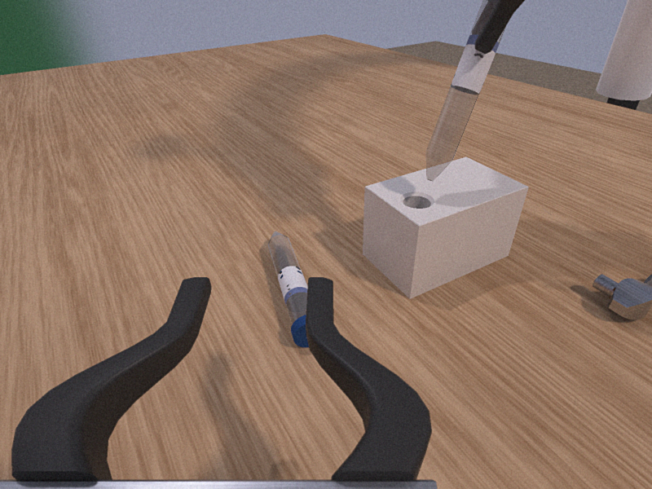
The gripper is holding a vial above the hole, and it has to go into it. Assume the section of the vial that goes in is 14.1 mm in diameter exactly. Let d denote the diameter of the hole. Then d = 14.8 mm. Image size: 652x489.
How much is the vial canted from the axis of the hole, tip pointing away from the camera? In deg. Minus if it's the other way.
-22

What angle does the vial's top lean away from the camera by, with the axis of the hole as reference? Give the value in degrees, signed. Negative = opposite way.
22

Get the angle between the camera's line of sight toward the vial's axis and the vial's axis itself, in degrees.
86°

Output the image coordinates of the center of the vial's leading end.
(429, 180)

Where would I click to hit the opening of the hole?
(417, 199)

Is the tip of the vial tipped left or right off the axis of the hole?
Left

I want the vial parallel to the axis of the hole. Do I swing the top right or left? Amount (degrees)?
Left, 14°

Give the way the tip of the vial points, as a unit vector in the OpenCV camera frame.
[-0.30, 0.91, 0.30]

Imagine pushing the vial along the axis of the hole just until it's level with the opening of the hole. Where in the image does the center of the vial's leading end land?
(427, 200)

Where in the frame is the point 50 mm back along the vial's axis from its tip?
(468, 79)

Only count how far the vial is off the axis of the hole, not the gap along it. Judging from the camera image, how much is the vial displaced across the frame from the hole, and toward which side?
5.1 mm toward the right

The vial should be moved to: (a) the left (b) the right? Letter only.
a
